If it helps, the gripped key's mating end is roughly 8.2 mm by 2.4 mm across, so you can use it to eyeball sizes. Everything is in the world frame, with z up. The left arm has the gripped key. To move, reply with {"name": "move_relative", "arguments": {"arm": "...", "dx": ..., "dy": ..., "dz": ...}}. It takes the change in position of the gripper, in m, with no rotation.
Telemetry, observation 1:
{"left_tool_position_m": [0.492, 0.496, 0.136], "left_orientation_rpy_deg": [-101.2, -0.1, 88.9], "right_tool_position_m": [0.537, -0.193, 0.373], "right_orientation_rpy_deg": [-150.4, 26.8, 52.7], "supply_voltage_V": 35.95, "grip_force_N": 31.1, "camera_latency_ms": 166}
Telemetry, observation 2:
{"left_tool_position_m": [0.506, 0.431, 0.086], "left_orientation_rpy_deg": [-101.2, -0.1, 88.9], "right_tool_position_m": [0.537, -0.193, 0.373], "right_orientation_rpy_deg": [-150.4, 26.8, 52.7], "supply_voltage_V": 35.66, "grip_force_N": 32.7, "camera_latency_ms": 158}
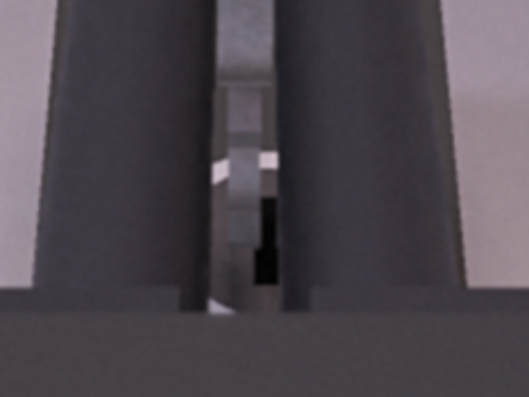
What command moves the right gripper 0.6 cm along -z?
{"name": "move_relative", "arguments": {"arm": "right", "dx": 0.000, "dy": 0.000, "dz": -0.006}}
